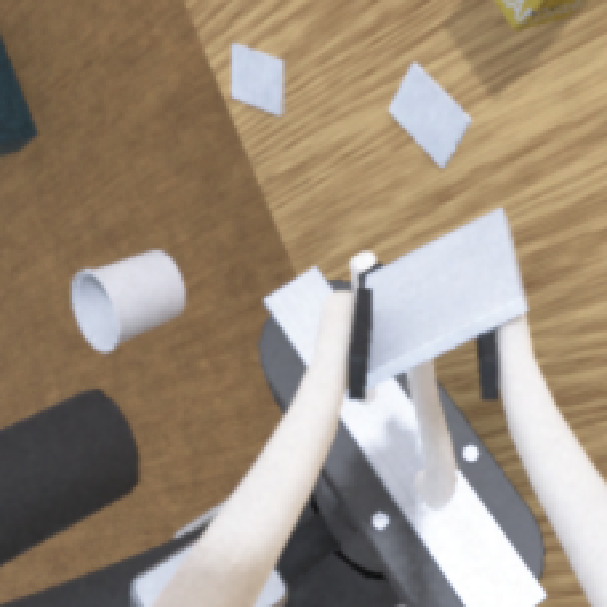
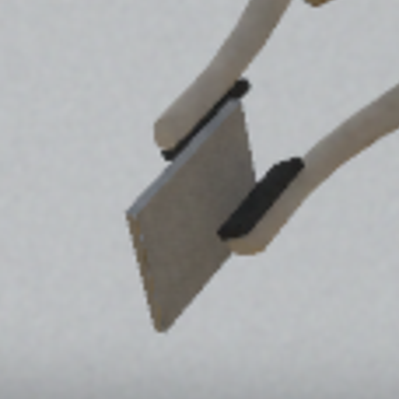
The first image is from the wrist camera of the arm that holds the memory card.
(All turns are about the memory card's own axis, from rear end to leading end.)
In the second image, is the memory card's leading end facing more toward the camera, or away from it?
toward

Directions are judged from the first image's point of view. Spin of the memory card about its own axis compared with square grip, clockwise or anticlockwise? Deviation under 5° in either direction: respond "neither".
anticlockwise
